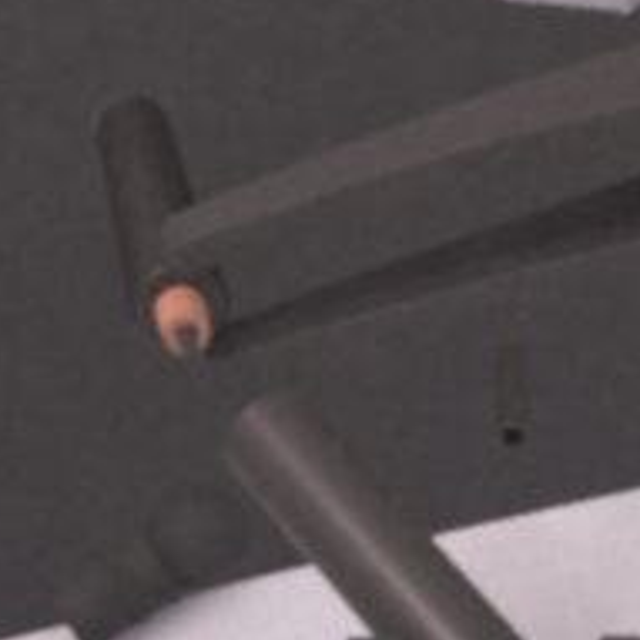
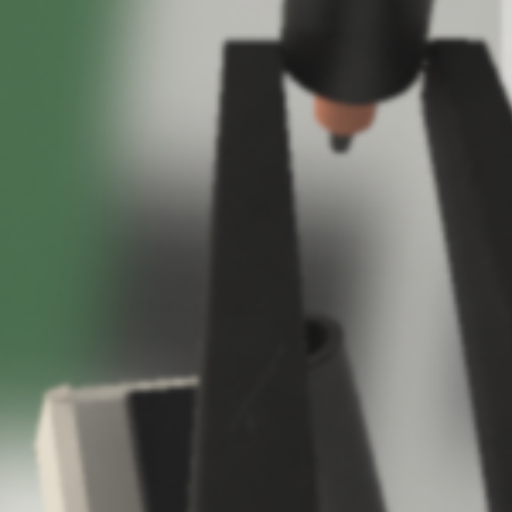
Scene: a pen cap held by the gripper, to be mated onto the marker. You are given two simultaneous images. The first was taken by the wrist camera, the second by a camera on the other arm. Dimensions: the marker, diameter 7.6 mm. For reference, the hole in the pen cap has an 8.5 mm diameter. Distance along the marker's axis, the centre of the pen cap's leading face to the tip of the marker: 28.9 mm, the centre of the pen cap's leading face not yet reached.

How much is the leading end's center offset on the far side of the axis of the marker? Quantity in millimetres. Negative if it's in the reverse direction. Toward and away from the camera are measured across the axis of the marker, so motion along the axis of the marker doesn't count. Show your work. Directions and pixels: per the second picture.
The second picture: leading end at (296, 340), marker at (340, 146)
The first picture: leading end at (265, 429), marker at (191, 351)
Let g be the gap along the axis, d the offset away from the second picture's camera, and s the offset to the right in the second picture
s ≈ -2.3 mm
In the second picture it looks 25.0 mm out along the axis: 0.7 g - 0.71 d - 0.01 s = 25.0
In the first picture it looks 6.1 mm across the axis (right is positive): -0.98 d + 0.19 s = 6.1
Solving: g = 28.9 mm, d = -6.7 mm
So: -6.7
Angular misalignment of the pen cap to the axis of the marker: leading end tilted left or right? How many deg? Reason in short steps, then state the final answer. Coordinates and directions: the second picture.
Leading end at (296, 340)
30 mm back along its center line: (341, 504)
If it were straight, that would be at (282, 456)
The difference has a component of 64.2 px right
At about 7.02 px/mm, that's 64.2 / 7.02 = 9.1 mm
Its tail end leans asin(9.1 / 30) = 18° that way, so its leading end points left
So: 18° left
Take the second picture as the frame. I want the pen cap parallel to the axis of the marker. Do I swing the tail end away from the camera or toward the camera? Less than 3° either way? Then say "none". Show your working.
Leading end at (296, 340)
30 mm back along its center line: (341, 504)
If it were straight, that would be at (282, 456)
The difference has a component of 49.4 px toward the camera
At about 6.03 px/mm, that's 49.4 / 6.03 = 8.2 mm
Its tail end leans asin(8.2 / 30) = 16° that way, so its leading end points away from the camera
So: Away
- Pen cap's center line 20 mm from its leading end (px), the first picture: (358, 536)
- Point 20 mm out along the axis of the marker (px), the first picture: (212, 426)
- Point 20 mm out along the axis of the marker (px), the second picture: (325, 258)
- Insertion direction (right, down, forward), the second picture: [0.02, -0.76, -0.65]
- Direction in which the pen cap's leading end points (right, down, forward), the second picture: [-0.24, -0.90, -0.36]
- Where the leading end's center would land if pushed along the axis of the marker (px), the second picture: (314, 187)
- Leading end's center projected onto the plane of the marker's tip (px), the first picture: (227, 319)
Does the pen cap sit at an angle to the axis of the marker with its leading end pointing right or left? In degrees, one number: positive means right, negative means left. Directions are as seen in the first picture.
-19
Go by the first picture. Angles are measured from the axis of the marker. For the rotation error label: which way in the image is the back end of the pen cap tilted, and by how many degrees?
Right, 19°
